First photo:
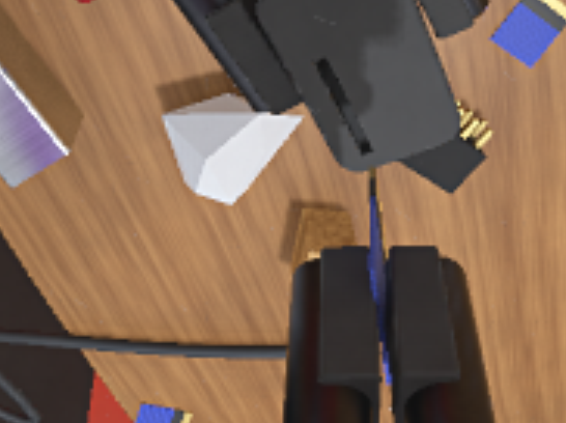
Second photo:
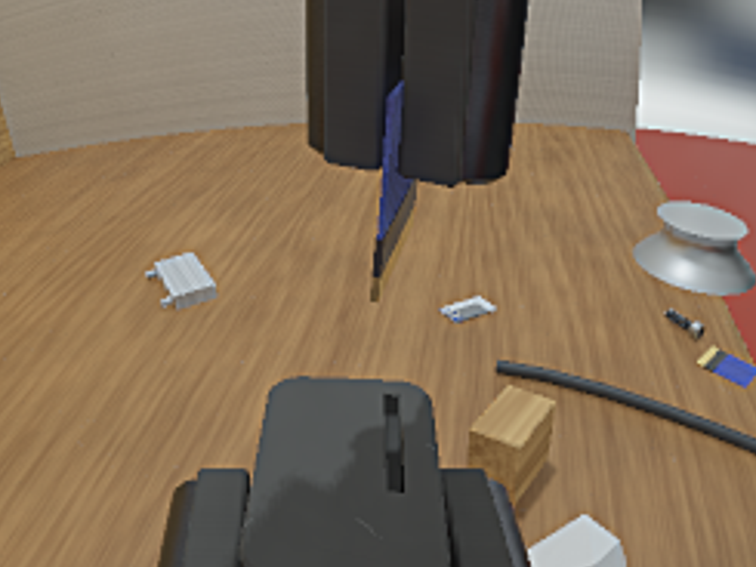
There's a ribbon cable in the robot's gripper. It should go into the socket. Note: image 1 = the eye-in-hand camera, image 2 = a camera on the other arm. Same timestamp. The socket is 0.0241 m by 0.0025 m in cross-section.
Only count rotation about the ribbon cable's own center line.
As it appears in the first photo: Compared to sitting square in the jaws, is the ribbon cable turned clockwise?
No
